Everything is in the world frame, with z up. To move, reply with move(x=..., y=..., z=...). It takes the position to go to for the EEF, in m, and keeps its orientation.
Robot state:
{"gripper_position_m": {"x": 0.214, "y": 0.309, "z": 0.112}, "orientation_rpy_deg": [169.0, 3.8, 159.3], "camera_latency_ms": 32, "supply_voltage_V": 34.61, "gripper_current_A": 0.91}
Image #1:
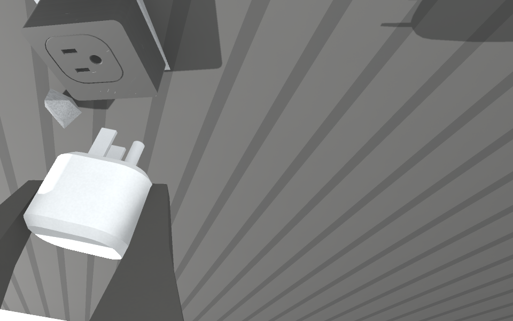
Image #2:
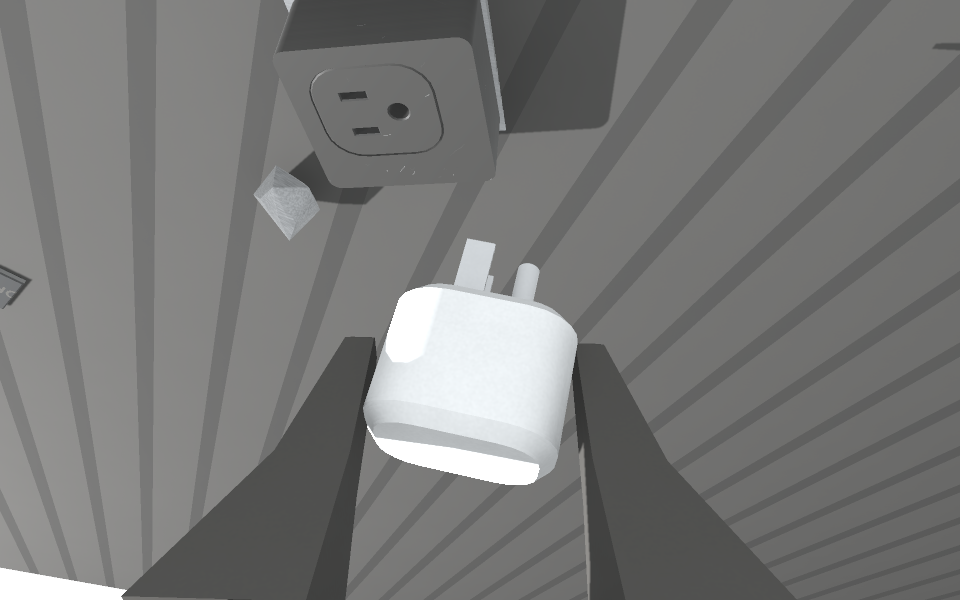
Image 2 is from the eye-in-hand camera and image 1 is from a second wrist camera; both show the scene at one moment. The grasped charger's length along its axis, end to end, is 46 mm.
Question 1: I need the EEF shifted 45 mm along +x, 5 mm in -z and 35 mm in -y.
move(x=0.259, y=0.274, z=0.107)
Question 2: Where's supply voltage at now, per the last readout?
34.61 V
